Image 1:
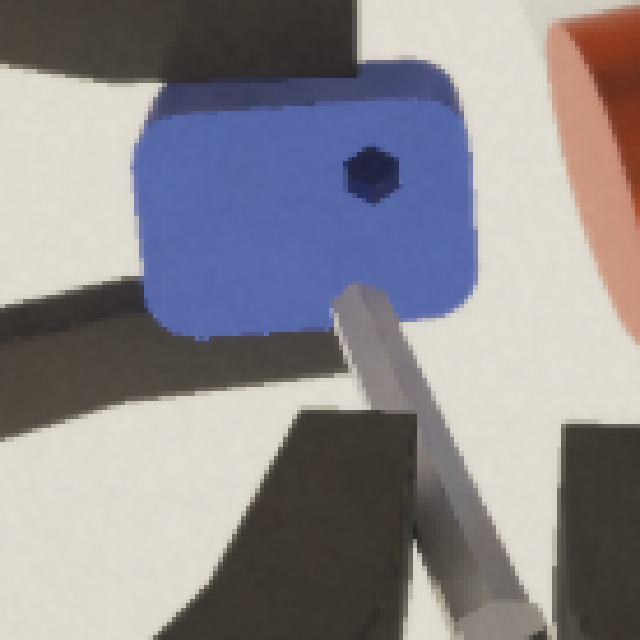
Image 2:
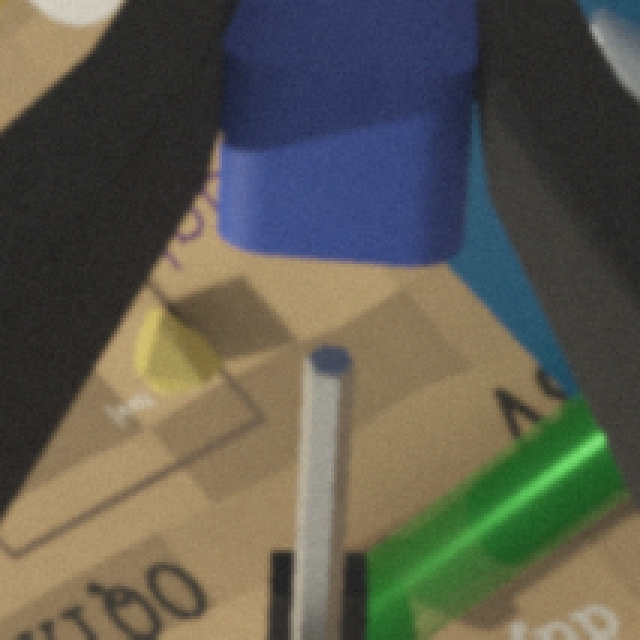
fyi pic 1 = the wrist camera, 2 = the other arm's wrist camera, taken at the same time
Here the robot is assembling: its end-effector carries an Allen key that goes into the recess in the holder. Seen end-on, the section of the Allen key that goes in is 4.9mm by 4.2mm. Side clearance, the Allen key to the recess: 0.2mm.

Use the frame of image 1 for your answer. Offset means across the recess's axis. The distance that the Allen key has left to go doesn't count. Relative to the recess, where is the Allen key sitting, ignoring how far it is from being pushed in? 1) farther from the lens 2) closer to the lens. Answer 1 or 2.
1
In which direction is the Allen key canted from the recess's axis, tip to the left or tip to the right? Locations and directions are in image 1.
Left
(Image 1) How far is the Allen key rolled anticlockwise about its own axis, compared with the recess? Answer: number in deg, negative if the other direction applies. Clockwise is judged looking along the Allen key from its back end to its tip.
+5
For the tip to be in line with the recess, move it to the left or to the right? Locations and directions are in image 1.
Right
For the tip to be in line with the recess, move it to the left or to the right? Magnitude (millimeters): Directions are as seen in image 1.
Right, 1.5 mm
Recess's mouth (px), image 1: (372, 174)
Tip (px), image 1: (359, 309)
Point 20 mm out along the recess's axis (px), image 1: (376, 243)
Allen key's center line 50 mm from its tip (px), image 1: (487, 614)
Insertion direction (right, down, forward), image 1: [-0.05, -0.24, 0.97]
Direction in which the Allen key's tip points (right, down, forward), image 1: [-0.18, -0.23, 0.96]
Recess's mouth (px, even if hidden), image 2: (392, 145)
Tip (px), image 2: (330, 358)
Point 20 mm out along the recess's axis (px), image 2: (380, 337)
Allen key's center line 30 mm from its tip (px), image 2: (317, 598)
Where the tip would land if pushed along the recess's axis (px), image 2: (341, 149)
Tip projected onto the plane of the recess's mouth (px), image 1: (357, 227)
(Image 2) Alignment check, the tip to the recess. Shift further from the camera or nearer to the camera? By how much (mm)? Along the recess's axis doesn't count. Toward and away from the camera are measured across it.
Further, 1.5 mm
